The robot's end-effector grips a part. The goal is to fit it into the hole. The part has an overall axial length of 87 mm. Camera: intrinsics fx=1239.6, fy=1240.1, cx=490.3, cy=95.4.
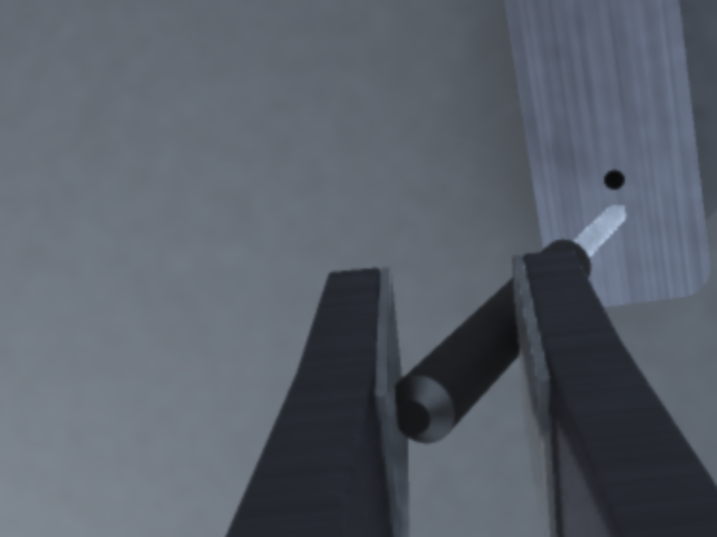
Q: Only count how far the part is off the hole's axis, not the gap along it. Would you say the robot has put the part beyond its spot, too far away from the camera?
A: Yes

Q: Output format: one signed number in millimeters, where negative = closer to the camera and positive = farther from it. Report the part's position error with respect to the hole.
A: 1.1

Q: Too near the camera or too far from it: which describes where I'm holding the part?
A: Too far from it.

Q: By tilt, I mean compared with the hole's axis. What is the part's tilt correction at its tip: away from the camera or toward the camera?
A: The tip needs 9.0° toward the camera.

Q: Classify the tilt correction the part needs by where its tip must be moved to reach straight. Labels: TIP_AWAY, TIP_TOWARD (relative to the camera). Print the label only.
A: TIP_TOWARD

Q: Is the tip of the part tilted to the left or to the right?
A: The tip is tilted to the right.

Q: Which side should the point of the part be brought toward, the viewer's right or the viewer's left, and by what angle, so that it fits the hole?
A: The viewer's left, 17.5°

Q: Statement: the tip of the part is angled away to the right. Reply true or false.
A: true

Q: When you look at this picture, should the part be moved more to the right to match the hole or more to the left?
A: left

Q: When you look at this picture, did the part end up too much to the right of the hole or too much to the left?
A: right
